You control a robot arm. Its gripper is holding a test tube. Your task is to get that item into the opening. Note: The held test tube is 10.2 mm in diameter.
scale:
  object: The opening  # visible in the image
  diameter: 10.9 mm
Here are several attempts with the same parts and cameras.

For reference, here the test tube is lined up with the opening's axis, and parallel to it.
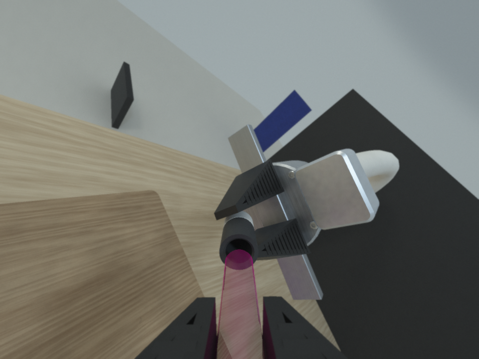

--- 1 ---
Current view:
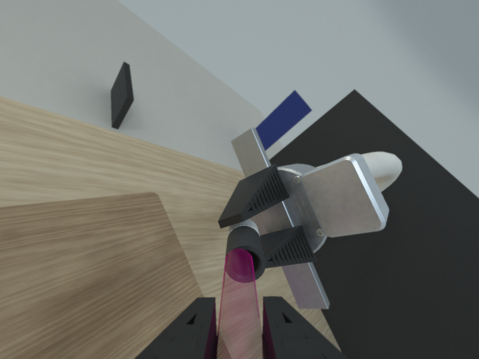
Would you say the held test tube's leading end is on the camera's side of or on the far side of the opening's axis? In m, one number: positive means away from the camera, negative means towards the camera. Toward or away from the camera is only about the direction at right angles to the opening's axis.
-0.0031
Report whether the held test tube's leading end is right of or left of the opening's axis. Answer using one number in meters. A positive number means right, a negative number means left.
-0.0023
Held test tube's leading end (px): (238, 259)

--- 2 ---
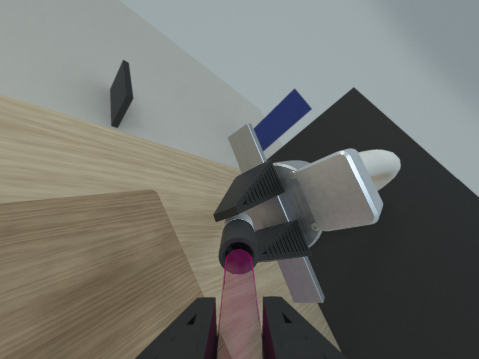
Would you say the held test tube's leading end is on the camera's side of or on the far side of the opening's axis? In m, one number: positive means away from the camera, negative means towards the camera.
-0.0002
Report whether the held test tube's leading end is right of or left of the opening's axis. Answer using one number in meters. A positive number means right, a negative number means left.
0.0001
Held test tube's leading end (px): (238, 260)

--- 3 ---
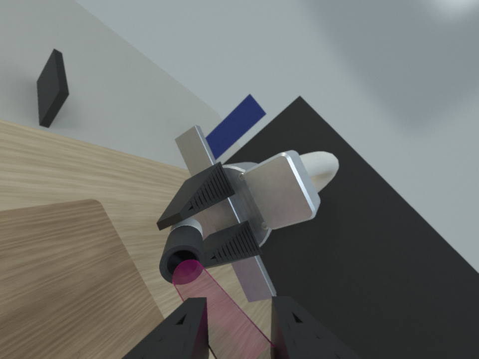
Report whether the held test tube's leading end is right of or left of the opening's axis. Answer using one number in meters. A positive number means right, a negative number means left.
0.0017
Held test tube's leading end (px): (186, 272)

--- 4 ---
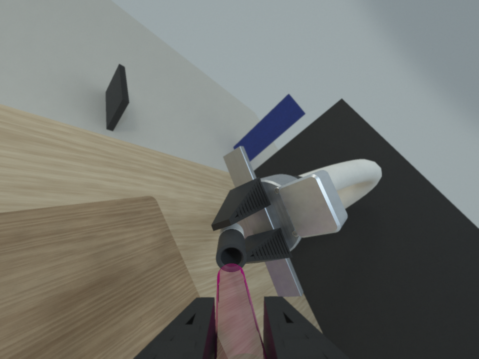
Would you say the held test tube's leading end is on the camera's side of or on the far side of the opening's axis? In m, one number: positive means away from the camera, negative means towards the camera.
-0.0088
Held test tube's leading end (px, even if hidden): (230, 276)

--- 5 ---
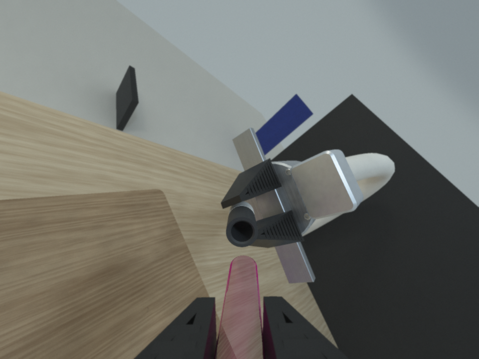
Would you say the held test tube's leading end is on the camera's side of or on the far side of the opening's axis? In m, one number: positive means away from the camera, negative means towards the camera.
0.0031
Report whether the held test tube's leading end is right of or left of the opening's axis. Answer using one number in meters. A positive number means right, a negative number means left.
0.0002
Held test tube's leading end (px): (243, 267)

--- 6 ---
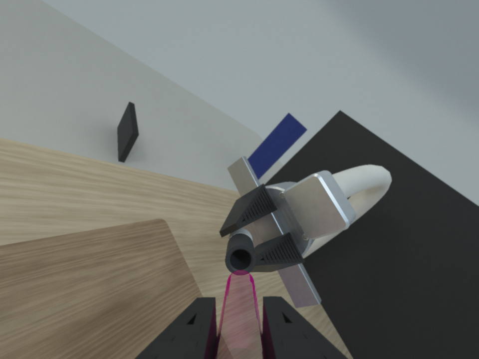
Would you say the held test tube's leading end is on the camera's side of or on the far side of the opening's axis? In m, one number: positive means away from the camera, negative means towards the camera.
-0.0044
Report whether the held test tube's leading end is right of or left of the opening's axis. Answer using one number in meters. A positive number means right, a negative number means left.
-0.0001
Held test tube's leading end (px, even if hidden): (240, 283)

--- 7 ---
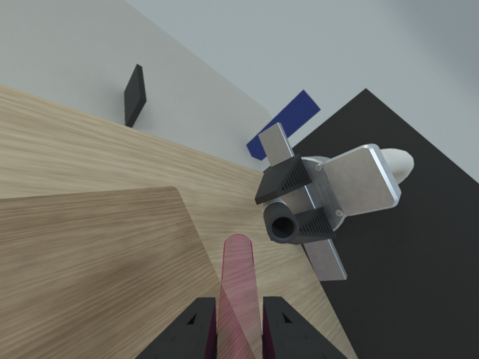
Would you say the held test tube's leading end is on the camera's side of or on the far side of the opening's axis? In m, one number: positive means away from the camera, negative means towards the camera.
-0.0083
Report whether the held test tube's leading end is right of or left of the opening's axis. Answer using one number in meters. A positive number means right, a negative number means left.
-0.0196
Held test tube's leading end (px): (237, 243)
